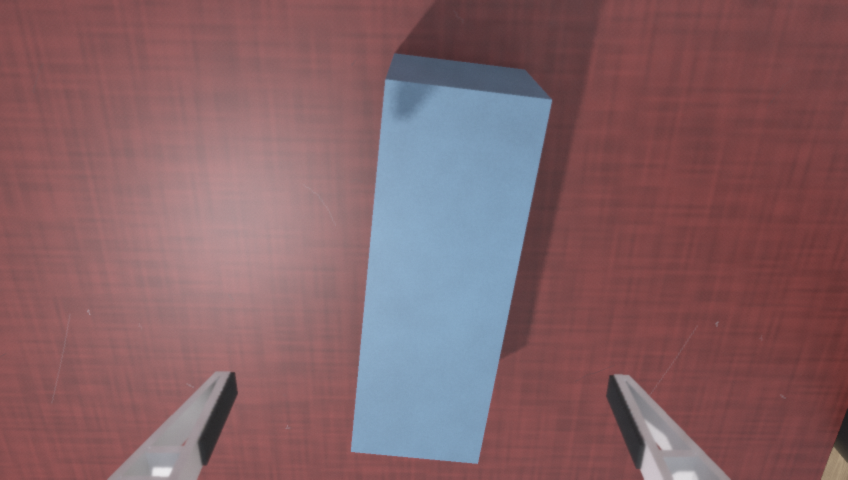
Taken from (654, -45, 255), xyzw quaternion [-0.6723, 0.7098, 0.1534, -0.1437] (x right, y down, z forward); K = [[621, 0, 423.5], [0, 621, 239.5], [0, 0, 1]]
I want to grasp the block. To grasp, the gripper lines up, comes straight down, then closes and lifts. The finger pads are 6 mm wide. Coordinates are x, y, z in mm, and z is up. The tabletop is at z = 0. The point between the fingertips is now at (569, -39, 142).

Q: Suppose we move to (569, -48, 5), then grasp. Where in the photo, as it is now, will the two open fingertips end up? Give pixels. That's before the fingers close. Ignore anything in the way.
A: (347, 179) and (541, 181)

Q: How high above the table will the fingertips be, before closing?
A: 5 mm

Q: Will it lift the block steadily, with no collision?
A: Yes.

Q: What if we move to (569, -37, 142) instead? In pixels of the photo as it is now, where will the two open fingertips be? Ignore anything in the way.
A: (224, 383) and (595, 385)

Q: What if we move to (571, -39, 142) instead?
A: (234, 374) and (607, 377)
